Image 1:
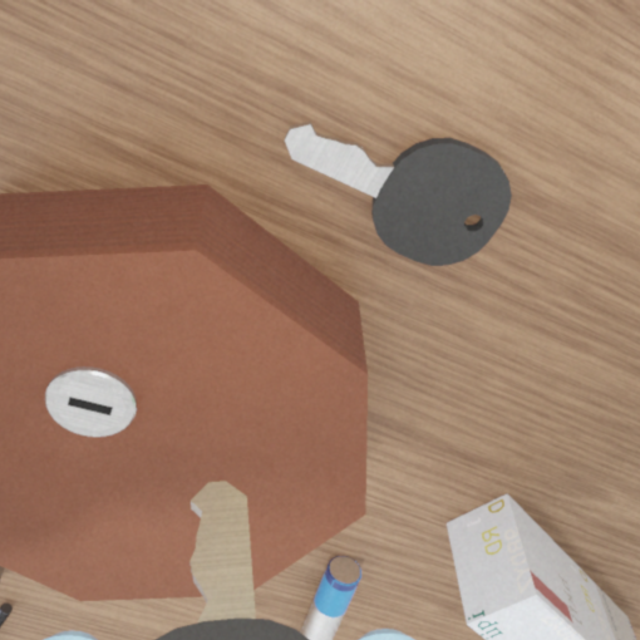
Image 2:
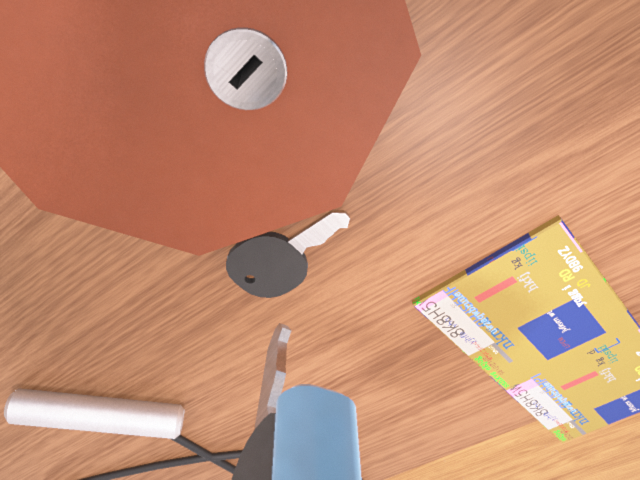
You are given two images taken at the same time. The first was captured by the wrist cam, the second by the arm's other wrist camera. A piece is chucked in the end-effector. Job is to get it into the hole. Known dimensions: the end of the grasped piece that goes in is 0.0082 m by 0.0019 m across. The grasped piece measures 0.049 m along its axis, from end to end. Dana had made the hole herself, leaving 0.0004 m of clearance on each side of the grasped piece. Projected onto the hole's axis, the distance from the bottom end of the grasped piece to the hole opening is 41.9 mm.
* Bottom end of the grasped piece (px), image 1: (217, 485)
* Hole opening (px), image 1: (90, 406)
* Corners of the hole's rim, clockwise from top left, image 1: (69, 396), (113, 406), (110, 415), (67, 405)
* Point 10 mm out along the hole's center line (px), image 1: (80, 441)
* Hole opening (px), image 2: (245, 72)
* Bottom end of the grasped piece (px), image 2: (281, 327)
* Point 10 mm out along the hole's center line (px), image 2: (240, 90)
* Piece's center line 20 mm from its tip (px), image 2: (267, 417)
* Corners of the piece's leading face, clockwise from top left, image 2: (279, 322), (287, 325), (283, 332), (274, 329)
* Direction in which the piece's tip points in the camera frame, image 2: [0.06, -0.67, 0.74]
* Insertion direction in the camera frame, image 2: [-0.01, -0.62, 0.79]
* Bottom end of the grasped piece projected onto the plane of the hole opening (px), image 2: (287, 210)
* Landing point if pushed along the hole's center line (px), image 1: (233, 314)

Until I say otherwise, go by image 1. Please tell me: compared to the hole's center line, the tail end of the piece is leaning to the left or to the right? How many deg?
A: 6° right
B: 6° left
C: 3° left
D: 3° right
A

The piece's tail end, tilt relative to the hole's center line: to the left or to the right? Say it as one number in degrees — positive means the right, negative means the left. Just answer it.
6

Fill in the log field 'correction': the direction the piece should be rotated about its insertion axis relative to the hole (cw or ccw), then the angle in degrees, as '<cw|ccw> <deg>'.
cw 19

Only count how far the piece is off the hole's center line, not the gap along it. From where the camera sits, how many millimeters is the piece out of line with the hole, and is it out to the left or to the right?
23.4 mm, to the right

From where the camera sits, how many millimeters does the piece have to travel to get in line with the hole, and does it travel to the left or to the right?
23.4 mm, to the left

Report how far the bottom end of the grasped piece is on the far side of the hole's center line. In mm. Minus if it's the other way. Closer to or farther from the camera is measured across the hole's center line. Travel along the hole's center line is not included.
-30.2

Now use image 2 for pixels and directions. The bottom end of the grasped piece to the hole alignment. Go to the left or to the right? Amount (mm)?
14.3 mm left

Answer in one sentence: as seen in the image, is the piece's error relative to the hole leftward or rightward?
Its error is rightward.
